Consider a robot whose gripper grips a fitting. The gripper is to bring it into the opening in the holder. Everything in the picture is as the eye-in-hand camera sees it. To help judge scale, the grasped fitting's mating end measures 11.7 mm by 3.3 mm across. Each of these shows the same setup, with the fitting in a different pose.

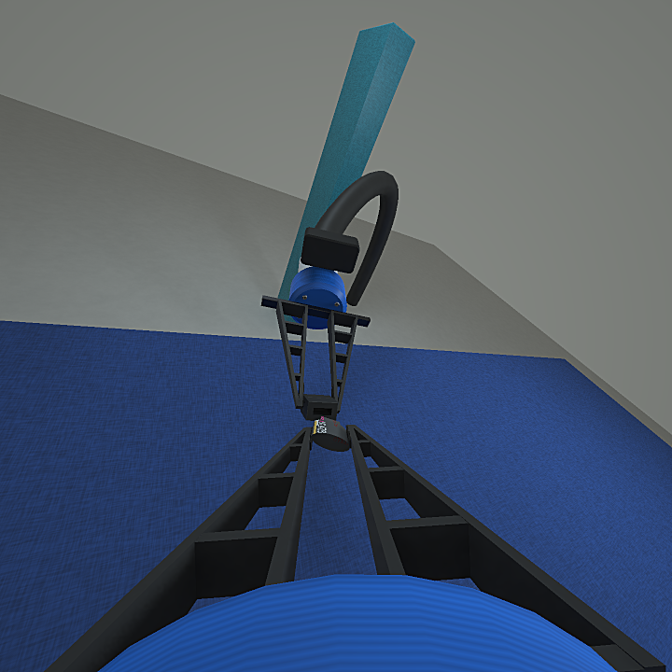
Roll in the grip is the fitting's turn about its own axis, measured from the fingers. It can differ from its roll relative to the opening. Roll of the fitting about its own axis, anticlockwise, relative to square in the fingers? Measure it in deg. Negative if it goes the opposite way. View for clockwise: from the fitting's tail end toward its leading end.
-20.3
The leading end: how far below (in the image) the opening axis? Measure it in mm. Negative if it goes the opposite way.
-1.1
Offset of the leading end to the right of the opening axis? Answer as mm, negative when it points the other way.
-1.9
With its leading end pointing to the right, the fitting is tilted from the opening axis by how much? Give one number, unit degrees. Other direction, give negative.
+15.1
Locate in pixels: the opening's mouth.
(322, 411)
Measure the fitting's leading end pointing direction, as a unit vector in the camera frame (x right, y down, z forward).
[-0.04, 0.01, 1.00]
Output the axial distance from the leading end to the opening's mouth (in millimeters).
24.5 mm

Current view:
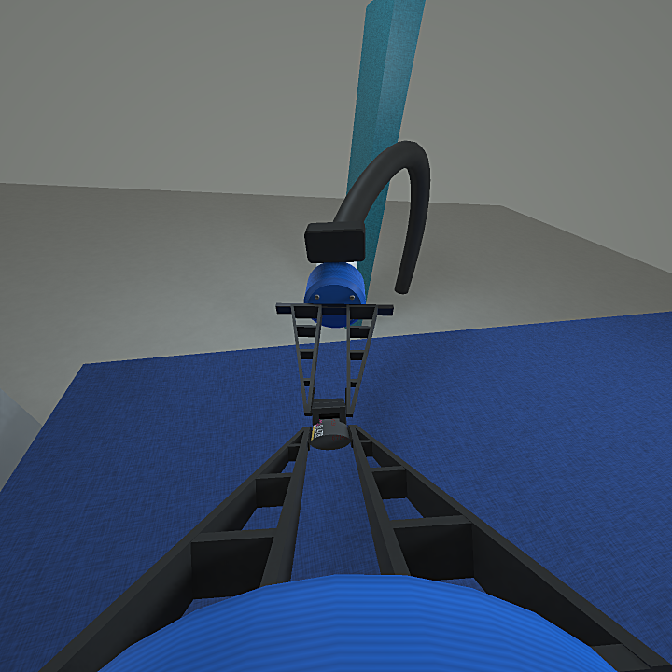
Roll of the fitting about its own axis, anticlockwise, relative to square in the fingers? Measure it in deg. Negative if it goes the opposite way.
0.0
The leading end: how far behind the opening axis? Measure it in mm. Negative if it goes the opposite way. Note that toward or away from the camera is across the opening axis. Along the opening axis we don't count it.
0.0
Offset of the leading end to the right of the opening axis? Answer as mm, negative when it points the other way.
0.0
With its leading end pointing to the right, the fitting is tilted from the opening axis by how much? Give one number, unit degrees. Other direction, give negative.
0.0
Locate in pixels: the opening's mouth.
(329, 417)
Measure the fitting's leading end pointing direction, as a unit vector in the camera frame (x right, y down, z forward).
[-0.04, 0.01, 1.00]
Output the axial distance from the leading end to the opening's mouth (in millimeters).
8.0 mm

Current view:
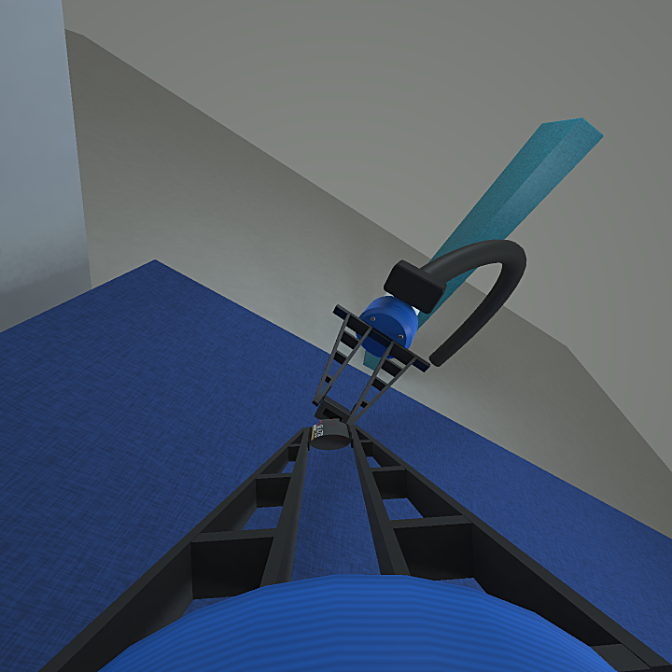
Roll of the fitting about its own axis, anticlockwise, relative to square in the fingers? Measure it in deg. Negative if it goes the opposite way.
0.0
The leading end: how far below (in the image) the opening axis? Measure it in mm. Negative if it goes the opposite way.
-0.9
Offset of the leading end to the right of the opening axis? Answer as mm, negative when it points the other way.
-1.3
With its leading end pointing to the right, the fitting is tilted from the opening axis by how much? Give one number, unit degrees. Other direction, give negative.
-2.7
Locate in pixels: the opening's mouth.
(332, 416)
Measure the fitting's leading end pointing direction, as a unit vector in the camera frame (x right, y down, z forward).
[-0.04, 0.01, 1.00]
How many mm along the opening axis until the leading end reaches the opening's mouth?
Hard to tell when looking along the axis: probably 16 to 36 mm. A side view would settle it.

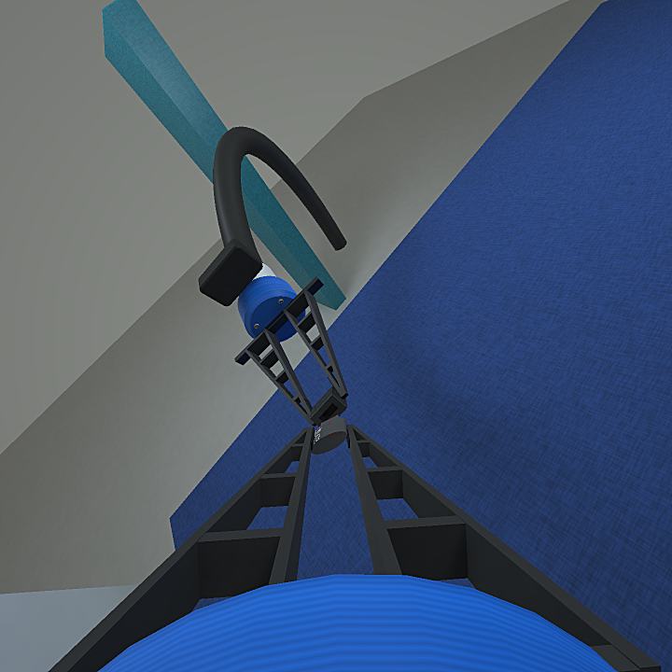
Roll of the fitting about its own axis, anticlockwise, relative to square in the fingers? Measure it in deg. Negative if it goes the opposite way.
+25.3
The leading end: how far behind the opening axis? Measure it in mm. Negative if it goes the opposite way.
+1.6
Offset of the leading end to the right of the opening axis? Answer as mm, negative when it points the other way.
+1.9
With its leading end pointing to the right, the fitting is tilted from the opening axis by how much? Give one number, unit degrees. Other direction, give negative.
+1.0
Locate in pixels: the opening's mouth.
(328, 413)
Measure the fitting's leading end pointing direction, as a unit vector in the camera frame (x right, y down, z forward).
[0.01, -0.01, 1.00]
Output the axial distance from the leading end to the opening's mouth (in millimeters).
9.8 mm

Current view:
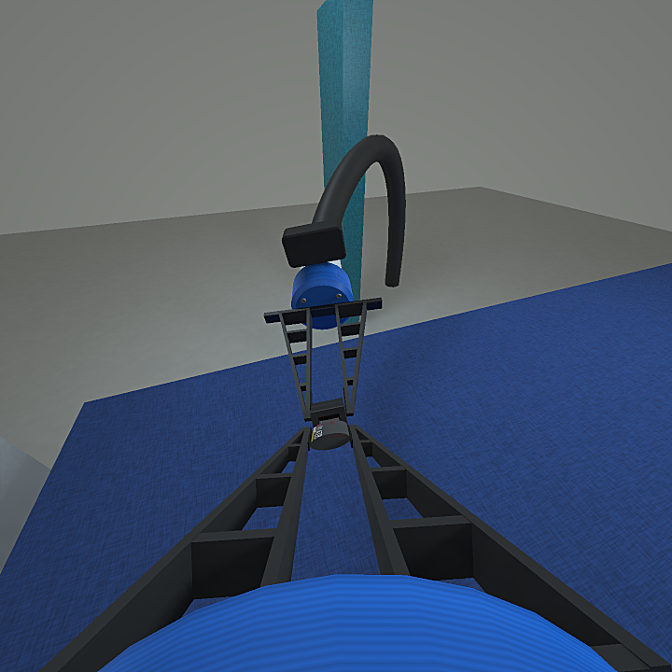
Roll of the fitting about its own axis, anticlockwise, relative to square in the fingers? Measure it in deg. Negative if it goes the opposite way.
+8.3
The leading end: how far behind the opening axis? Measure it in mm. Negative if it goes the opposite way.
+0.3
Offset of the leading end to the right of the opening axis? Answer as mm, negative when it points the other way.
+0.2
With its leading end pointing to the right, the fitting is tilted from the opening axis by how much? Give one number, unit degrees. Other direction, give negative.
+0.3
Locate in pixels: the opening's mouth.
(329, 419)
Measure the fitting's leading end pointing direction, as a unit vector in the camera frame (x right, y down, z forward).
[-0.03, 0.03, 1.00]
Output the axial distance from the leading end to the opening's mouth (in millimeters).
4.5 mm
